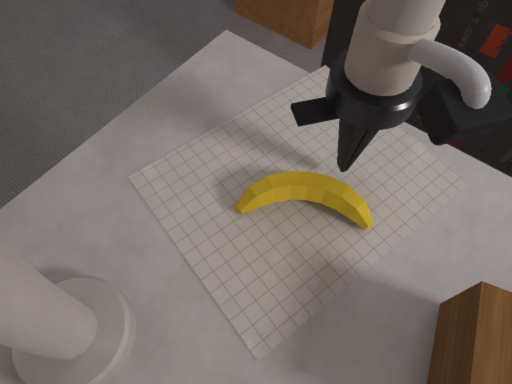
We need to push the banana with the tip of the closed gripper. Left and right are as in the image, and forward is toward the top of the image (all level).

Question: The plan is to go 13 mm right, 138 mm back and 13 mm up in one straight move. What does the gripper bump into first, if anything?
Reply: The banana
